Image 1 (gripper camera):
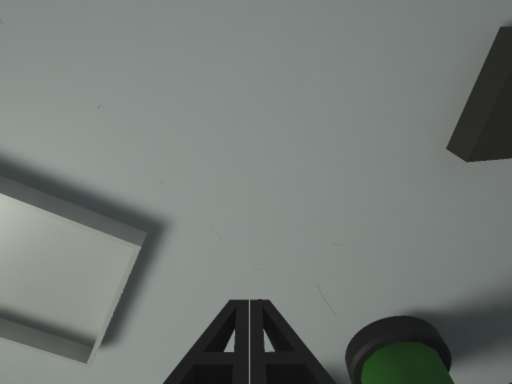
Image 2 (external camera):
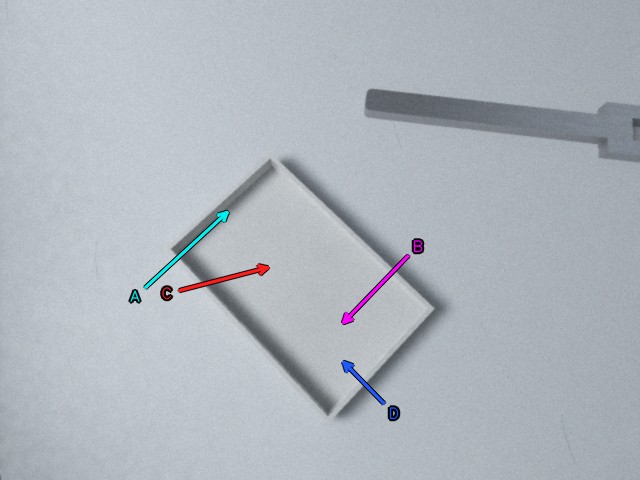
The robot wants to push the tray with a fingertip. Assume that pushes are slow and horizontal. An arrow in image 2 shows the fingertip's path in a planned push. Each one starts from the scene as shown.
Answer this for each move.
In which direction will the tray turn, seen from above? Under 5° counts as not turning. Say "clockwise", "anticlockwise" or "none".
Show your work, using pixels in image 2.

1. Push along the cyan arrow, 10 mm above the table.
Center of mass: (297, 280)
Path: (145, 287) to (227, 212)
Looking along the push, its line passes 95 mm left of the center of mass.
Pushing on the left turns it clockwise.
Answer: clockwise

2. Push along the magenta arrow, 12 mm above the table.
Center of mass: (297, 280)
Path: (407, 256) to (343, 322)
Looking along the push, its line passes 57 mm left of the center of mass.
Pushing on the left turns it clockwise.
Answer: clockwise
